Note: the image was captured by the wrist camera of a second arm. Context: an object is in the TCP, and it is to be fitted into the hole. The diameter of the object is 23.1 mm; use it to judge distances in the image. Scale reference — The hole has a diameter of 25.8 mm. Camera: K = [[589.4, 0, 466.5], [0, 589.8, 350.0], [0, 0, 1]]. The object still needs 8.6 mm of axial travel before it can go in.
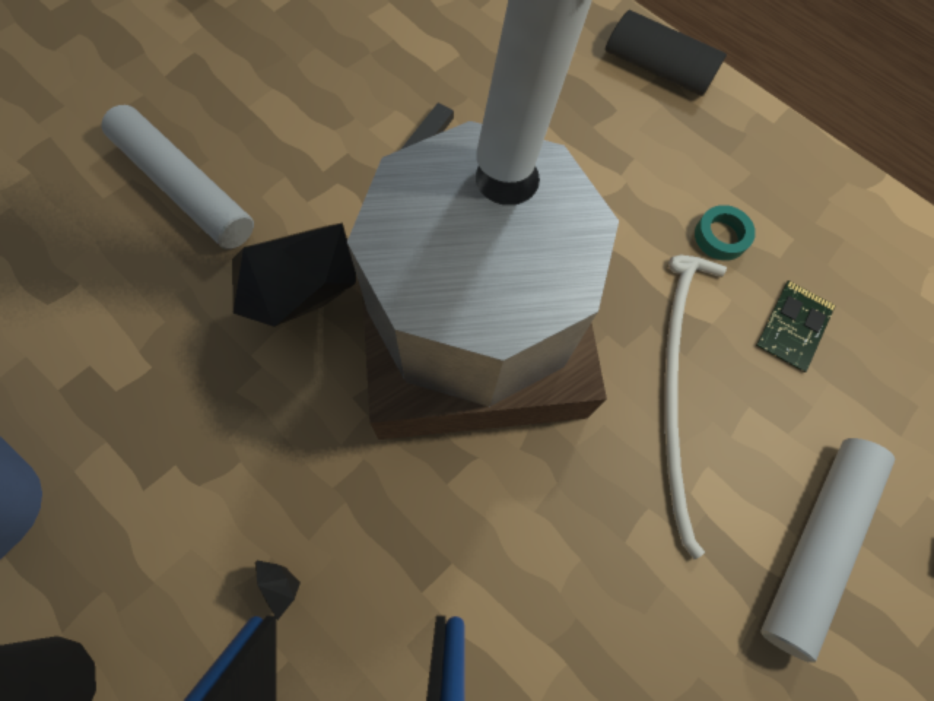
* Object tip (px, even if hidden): (505, 160)
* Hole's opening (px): (507, 177)
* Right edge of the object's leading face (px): (531, 165)
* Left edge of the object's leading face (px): (478, 154)
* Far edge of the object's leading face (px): (508, 140)
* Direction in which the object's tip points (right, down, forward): [-0.14, 0.41, 0.90]
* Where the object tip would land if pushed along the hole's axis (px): (503, 173)
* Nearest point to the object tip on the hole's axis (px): (509, 164)

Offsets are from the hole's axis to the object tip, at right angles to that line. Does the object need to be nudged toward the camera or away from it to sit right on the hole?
Toward it

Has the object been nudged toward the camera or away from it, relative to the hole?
Away from it

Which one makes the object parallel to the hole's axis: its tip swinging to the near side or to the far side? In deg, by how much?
5 deg to the far side

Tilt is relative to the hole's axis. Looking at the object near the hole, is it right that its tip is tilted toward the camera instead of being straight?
Yes

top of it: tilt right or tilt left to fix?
left
